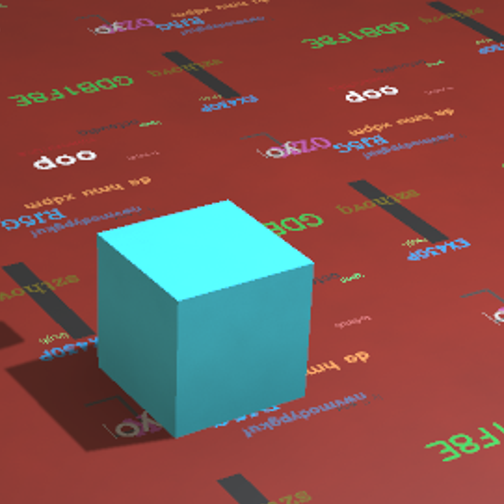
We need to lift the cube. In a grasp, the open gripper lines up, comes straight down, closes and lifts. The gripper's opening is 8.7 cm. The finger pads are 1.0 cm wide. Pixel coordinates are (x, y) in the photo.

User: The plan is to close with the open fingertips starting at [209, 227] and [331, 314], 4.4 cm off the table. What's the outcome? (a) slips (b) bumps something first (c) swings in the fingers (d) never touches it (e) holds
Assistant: e
